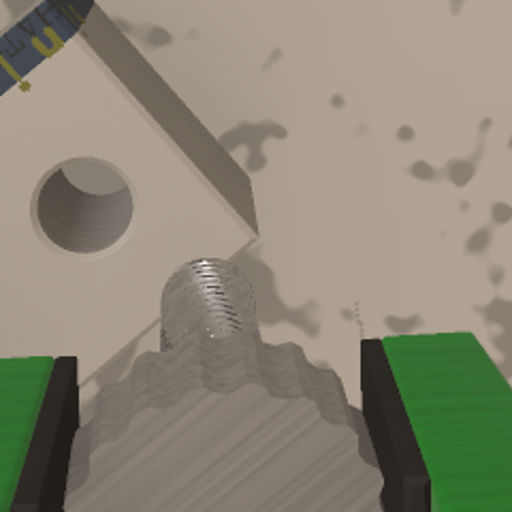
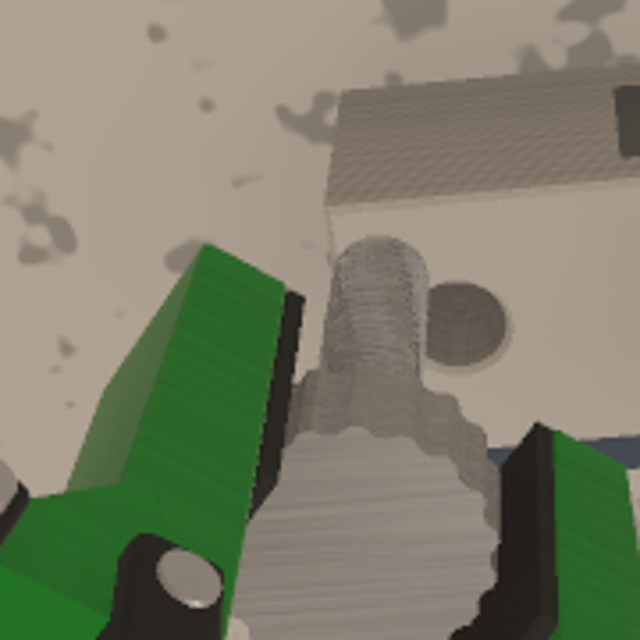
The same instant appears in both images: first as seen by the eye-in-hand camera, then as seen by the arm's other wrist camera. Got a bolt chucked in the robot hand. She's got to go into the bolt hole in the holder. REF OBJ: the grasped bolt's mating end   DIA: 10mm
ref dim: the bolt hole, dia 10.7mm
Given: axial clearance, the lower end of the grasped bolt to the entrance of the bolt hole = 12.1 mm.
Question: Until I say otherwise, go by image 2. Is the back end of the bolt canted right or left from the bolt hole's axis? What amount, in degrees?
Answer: left, 0.2 deg

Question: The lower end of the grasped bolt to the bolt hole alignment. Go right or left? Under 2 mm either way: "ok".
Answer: right

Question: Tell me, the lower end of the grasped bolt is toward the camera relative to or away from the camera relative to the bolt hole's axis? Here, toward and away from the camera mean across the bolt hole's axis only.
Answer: toward

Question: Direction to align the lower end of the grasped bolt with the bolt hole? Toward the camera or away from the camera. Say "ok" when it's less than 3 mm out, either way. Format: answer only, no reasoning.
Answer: away

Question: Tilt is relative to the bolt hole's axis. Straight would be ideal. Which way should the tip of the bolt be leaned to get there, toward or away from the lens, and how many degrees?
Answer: Toward the lens, 2.2°

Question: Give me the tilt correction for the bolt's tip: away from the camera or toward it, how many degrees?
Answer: Toward the camera, 2.2°

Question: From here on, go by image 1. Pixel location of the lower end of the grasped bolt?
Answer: (207, 300)

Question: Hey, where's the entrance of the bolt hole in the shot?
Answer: (84, 209)

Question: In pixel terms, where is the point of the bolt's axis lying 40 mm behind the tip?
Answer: (223, 487)

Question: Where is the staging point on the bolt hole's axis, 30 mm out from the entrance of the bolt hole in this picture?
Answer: (58, 297)

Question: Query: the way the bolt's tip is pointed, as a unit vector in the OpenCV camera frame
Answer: [-0.16, -0.14, 0.98]

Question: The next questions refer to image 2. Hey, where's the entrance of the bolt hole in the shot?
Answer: (457, 328)

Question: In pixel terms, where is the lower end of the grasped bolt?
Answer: (380, 277)

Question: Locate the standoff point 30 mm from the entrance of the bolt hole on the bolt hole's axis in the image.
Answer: (451, 491)

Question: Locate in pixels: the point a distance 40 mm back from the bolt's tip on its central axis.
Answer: (357, 500)

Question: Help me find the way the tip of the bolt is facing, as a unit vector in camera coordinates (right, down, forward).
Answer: [-0.03, -0.39, 0.92]

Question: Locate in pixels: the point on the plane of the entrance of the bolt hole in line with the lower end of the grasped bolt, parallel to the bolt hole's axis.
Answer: (386, 219)

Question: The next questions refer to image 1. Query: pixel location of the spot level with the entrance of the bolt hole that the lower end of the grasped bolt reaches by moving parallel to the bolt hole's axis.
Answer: (206, 265)
